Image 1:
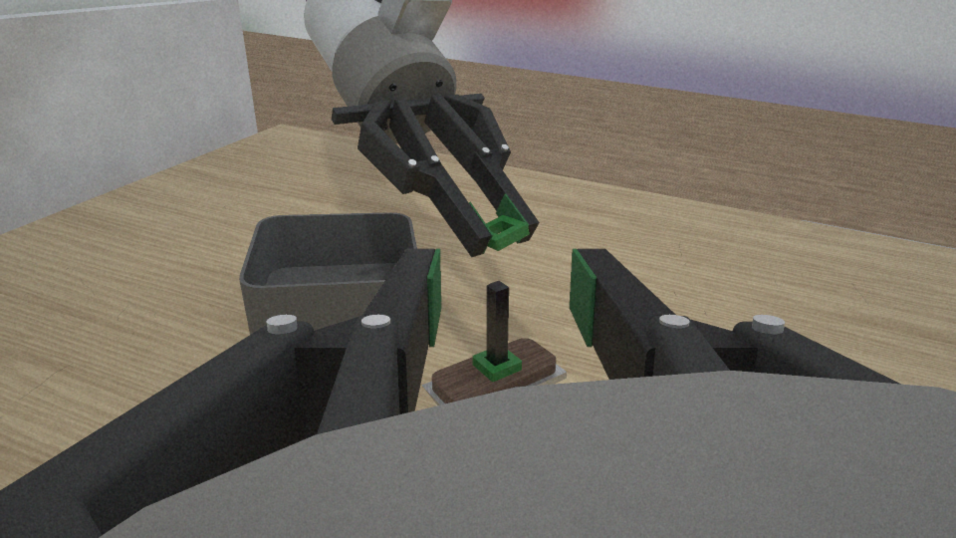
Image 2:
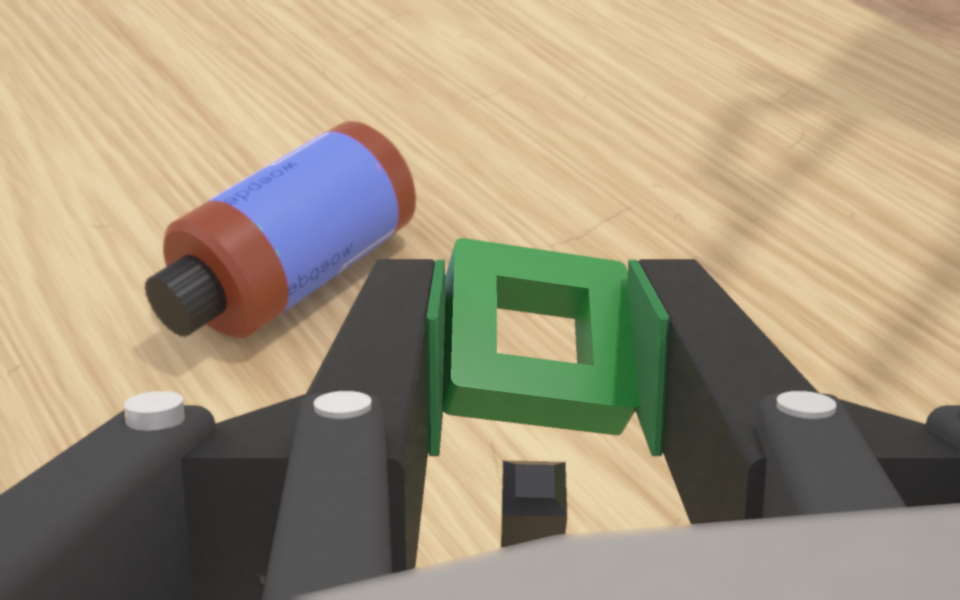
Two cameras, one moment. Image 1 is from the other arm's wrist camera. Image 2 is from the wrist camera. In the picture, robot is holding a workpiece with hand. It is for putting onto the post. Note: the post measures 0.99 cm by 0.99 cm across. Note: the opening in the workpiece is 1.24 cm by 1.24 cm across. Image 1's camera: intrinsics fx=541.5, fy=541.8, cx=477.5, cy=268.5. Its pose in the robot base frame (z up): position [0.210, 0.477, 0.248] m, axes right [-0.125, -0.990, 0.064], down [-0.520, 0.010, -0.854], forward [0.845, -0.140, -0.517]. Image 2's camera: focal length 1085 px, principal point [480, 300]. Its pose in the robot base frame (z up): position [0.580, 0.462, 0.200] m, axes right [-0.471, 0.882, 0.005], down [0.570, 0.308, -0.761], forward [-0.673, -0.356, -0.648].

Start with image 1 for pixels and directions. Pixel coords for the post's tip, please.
[497, 283]
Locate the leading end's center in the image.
[501, 237]
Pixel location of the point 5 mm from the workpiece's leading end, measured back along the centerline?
[500, 230]
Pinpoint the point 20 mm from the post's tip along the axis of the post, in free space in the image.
[498, 253]
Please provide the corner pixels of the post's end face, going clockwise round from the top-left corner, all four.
[491, 282], [498, 280], [504, 284], [496, 286]
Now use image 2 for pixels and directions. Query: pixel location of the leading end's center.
[531, 350]
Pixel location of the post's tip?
[535, 480]
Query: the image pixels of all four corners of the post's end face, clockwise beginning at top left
[515, 464], [554, 464], [554, 497], [515, 496]
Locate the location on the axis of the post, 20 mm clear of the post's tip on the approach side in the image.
[540, 400]
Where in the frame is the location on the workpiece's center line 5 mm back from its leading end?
[540, 327]
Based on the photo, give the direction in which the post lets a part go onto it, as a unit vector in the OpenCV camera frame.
[0.00, 0.68, 0.74]
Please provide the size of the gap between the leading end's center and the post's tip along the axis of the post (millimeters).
29.7
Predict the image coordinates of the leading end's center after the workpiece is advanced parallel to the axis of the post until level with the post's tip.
[524, 474]
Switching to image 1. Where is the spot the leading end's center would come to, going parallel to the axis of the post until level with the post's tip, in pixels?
[501, 283]
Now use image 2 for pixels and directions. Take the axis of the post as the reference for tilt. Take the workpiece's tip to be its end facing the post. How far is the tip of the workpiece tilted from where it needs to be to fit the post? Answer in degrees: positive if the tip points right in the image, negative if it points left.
-12°
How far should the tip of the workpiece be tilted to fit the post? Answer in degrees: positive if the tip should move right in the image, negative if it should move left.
+12°
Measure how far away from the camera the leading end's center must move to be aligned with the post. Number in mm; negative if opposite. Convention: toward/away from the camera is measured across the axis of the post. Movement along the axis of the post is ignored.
-0.9
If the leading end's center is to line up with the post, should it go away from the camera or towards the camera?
Towards
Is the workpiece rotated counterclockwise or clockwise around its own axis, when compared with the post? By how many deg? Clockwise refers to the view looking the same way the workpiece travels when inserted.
2 degrees counterclockwise
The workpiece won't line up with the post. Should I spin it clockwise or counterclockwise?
Spin it 2° clockwise.
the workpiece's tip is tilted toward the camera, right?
no
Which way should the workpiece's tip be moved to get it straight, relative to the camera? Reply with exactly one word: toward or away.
toward
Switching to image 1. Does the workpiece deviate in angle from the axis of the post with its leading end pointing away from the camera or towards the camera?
Away
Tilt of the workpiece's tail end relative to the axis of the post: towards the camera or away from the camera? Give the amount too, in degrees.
4 degrees towards
